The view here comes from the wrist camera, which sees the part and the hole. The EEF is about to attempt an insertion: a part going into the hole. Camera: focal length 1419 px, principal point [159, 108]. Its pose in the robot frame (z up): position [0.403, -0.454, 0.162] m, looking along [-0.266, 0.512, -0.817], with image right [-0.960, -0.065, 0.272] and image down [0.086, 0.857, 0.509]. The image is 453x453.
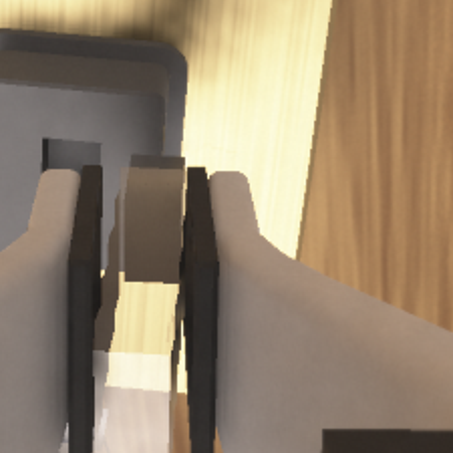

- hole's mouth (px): [70, 181]
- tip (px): [158, 193]
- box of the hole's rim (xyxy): [40, 137, 101, 224]
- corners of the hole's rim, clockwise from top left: [42, 137], [101, 142], [97, 224], [40, 219]
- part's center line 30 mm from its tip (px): [134, 390]
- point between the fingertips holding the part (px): [143, 249]
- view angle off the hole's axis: 34°
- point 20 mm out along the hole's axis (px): [45, 296]
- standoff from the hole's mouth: 6.2 mm
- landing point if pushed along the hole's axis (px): [161, 160]
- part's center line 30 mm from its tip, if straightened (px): [134, 390]
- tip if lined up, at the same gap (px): [63, 214]

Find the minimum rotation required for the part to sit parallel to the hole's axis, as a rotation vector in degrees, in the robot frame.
[0, 0, 0]

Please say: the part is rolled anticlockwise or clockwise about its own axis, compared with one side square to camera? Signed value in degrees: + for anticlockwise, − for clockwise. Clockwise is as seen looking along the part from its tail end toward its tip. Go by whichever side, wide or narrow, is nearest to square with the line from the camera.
5

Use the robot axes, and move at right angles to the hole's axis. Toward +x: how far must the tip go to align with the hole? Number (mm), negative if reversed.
9.2

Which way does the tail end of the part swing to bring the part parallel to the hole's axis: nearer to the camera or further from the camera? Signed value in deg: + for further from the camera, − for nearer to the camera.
0

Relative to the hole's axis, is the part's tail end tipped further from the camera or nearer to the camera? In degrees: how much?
0°

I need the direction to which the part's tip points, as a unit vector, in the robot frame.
[-0.34, 0.00, -0.94]

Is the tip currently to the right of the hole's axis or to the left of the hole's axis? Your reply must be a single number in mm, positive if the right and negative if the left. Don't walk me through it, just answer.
9.4

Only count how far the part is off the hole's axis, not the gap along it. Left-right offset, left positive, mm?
-9.4 mm

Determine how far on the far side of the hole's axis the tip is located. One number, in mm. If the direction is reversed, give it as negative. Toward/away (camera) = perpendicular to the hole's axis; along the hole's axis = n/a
-4.6

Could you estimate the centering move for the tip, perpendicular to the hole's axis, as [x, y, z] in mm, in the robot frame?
[9.2, 3.7, -3.3]
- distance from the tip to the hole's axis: 10.5 mm
